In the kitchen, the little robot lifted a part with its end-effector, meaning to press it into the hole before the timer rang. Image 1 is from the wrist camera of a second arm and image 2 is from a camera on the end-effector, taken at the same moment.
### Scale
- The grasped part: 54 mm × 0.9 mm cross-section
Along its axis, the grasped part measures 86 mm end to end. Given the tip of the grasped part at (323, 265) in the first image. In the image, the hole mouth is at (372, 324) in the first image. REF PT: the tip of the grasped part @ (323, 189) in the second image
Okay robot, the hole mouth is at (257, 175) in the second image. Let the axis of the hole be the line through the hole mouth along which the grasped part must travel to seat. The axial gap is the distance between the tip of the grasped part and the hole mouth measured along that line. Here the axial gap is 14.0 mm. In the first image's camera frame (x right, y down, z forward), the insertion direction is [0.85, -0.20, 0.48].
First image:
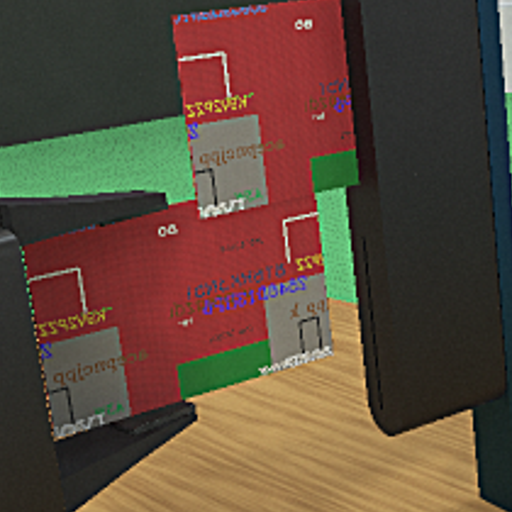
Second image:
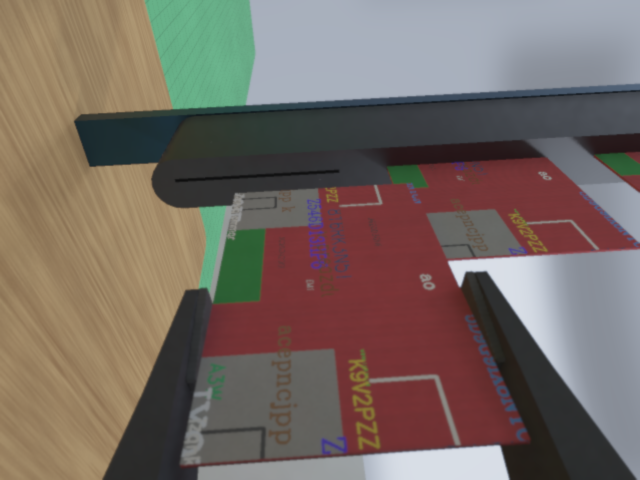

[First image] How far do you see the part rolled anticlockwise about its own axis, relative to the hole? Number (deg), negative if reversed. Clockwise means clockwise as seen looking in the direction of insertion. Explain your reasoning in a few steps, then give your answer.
Across its tip, its midline runs from (313, 179) to (332, 349)
Matched to the hole, that would run from (313, 179) to (332, 349)
So it's rolled about 0°
So: 0
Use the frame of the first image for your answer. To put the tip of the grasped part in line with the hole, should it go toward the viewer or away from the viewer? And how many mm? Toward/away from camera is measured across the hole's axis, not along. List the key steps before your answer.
The first image: tip at (323, 265), hole at (372, 324)
The second image: tip at (323, 189), hole at (257, 175)
Let g be the gap along the axis, d the offset away from the first image's camera, and s the offset downward in the first image
s ≈ -20.5 mm
In the first image it looks 8.9 mm out along the axis: 0.86 g + 0.51 d + 0.02 s = 8.9
In the second image it looks 1.1 mm out along the axis: 0.45 g - 0.76 d + 0.46 s = 1.1
Solving: g = 14.1 mm, d = -5.5 mm
So: 5.5 mm away
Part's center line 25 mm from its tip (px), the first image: (247, 285)
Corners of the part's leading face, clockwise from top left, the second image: (239, 192), (407, 183), (407, 185), (240, 195)
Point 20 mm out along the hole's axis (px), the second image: (253, 206)
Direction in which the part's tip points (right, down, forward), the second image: [-0.05, -0.56, 0.82]
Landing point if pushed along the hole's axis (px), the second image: (321, 169)
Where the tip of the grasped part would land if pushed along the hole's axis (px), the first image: (363, 255)
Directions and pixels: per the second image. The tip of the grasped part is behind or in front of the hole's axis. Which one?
In front
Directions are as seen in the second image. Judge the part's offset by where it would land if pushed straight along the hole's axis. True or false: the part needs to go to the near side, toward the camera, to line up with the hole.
False
